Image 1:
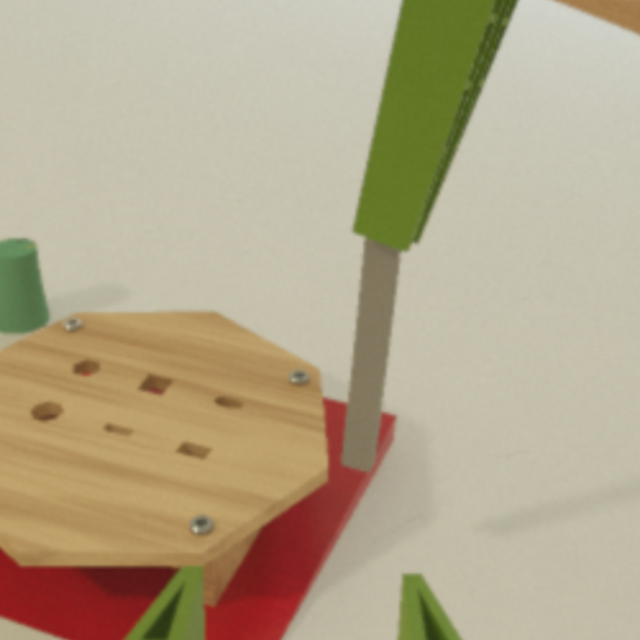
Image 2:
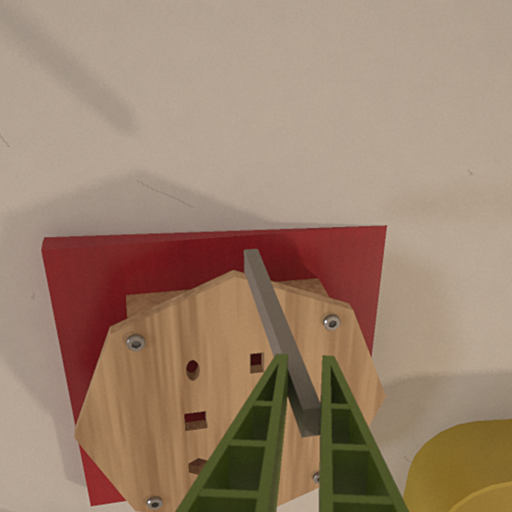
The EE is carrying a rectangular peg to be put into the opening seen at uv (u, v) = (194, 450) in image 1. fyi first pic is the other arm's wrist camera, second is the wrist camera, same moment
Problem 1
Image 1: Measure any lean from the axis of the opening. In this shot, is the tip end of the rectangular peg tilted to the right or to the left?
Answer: It's tilted to the left.
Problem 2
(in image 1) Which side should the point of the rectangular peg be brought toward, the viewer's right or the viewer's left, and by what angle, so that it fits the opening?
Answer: The viewer's right, 2°
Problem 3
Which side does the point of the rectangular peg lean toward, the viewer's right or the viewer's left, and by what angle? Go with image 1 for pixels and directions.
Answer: The viewer's left, 2°
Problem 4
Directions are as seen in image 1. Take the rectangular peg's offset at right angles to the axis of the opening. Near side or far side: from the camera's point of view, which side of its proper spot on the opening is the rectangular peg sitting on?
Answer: Near side
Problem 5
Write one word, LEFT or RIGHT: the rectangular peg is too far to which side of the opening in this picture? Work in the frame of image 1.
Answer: RIGHT
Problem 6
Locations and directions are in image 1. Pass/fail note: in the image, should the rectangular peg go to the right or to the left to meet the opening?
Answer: To the left
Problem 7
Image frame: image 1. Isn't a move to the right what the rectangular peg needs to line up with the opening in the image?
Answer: No
